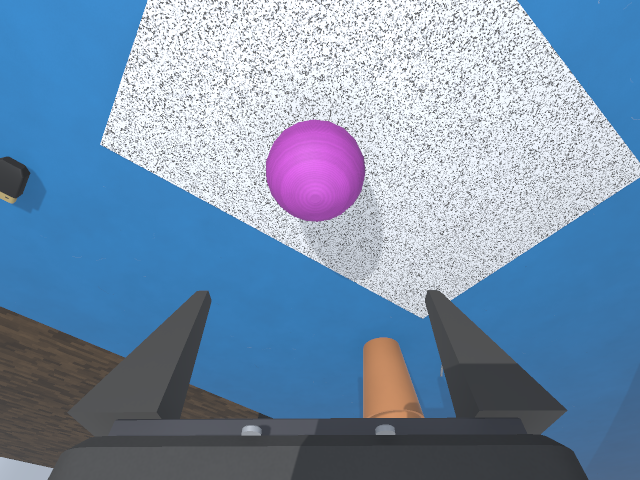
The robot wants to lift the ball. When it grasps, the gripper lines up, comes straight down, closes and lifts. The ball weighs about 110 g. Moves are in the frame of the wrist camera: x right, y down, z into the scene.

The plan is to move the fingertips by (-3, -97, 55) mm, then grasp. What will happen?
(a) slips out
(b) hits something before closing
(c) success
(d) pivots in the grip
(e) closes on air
e

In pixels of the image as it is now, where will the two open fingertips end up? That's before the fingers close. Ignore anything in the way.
(237, 109) and (389, 109)

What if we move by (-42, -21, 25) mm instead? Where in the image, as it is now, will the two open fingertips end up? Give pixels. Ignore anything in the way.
(140, 242) and (321, 242)

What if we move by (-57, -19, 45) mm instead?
(132, 246) and (293, 246)

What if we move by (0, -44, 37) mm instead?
(234, 197) and (402, 197)

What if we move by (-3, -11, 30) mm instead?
(225, 263) and (400, 263)

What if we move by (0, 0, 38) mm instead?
(234, 282) and (402, 282)

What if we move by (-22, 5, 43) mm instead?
(196, 291) and (358, 290)

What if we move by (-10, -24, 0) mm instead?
(183, 235) and (400, 235)

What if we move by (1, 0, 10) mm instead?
(221, 291) and (421, 290)
